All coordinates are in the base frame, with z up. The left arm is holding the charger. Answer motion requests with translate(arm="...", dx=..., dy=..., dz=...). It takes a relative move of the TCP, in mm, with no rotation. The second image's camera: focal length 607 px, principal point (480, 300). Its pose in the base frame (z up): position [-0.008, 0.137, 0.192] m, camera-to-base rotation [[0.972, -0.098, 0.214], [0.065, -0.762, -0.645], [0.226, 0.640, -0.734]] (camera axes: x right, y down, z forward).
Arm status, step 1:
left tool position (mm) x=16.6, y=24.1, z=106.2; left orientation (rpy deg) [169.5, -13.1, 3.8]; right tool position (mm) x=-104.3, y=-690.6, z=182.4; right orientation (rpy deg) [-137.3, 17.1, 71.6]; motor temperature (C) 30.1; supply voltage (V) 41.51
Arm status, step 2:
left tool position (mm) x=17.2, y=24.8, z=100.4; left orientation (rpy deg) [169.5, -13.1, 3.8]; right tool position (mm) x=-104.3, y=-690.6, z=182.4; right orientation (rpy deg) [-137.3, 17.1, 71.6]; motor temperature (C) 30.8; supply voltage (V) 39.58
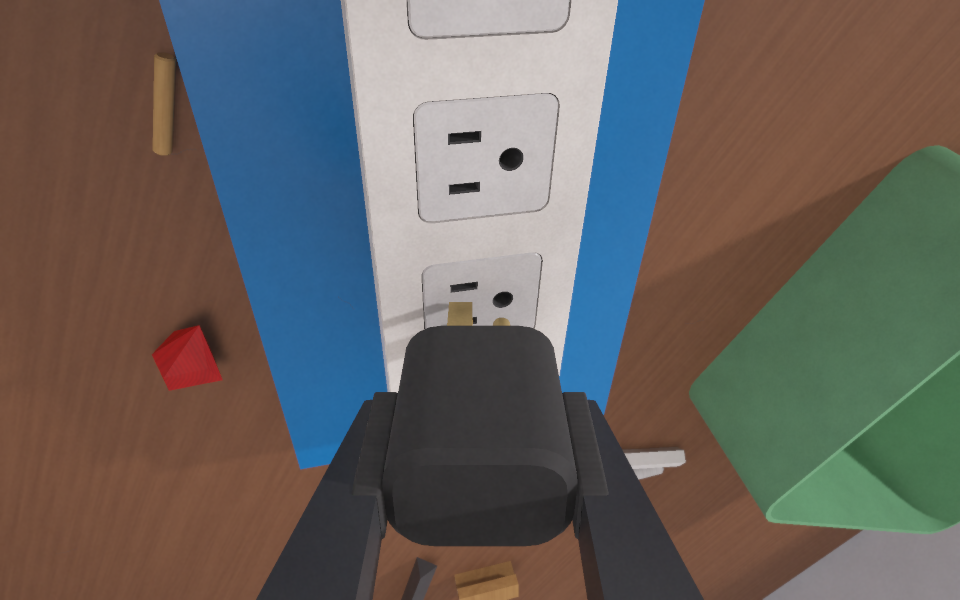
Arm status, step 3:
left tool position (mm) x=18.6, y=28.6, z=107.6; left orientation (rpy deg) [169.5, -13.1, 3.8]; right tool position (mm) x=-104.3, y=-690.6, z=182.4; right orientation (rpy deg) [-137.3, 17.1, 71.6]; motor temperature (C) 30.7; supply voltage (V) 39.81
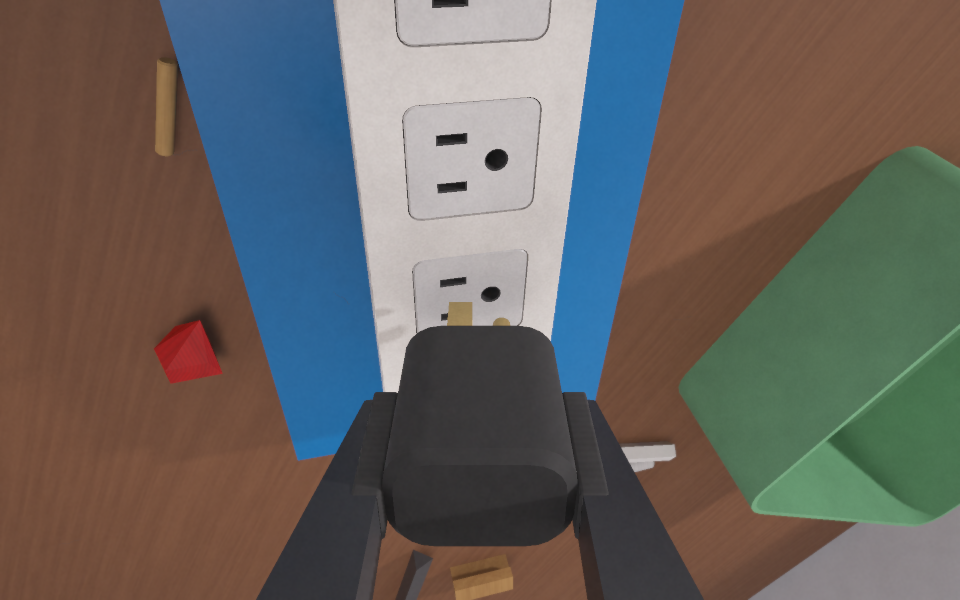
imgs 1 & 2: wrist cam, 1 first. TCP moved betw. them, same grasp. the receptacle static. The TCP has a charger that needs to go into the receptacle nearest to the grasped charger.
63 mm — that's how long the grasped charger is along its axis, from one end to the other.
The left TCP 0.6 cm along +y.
translate(arm="left", dx=0.0, dy=6.0, dz=0.0)
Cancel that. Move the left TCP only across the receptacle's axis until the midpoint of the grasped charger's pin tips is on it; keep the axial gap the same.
translate(arm="left", dx=0.0, dy=0.1, dz=0.0)
